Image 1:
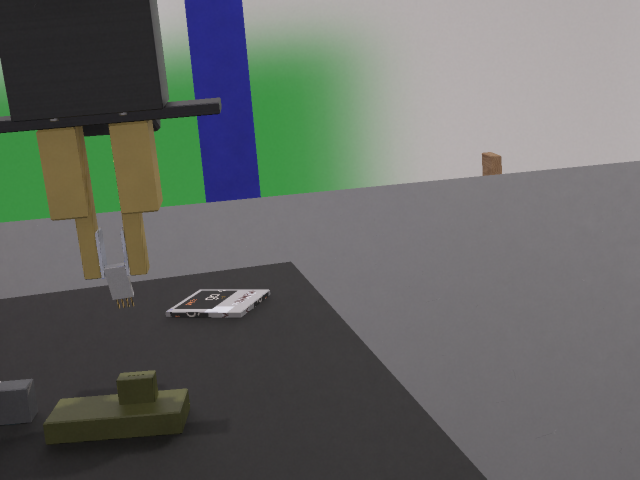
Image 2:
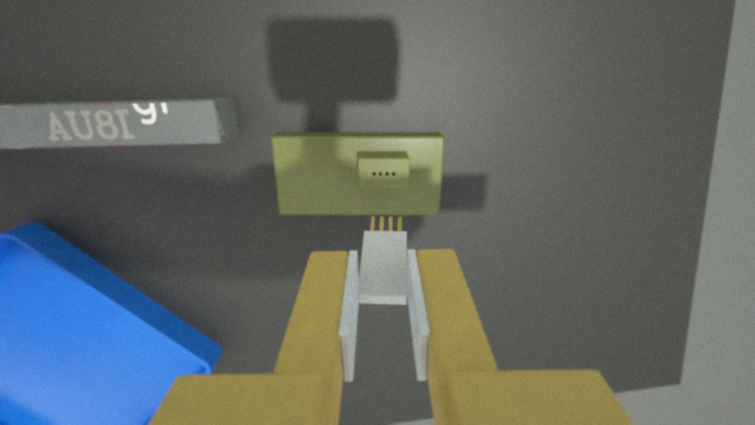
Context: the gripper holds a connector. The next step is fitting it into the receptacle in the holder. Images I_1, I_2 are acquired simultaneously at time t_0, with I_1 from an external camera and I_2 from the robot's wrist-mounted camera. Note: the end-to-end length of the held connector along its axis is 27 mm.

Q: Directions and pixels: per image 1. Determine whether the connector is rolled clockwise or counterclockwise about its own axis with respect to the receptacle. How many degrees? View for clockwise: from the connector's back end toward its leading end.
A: Counterclockwise, 2 deg
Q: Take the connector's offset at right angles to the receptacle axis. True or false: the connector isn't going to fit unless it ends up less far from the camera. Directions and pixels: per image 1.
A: False
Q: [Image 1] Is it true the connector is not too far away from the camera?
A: Yes
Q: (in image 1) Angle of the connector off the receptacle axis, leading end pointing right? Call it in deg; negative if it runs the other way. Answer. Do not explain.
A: +7
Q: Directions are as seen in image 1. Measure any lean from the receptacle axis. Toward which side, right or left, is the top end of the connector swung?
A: left
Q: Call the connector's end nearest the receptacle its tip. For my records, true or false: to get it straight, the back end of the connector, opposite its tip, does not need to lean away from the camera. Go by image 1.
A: False
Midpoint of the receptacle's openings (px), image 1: [136, 375]
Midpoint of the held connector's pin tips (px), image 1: [126, 307]
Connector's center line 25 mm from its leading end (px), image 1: [115, 269]
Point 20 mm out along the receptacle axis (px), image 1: [131, 340]
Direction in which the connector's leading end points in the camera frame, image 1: [0.12, 0.84, 0.53]
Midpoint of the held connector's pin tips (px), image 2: [386, 217]
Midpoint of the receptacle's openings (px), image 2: [383, 173]
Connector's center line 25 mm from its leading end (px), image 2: [382, 291]
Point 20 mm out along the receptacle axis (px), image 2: [384, 189]
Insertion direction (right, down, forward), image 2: [0.01, -0.35, 0.94]
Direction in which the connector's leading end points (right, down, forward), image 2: [0.06, -0.66, 0.75]
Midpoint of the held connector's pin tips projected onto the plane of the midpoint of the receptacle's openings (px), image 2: [383, 179]
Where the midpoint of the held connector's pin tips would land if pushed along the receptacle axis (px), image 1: [135, 376]
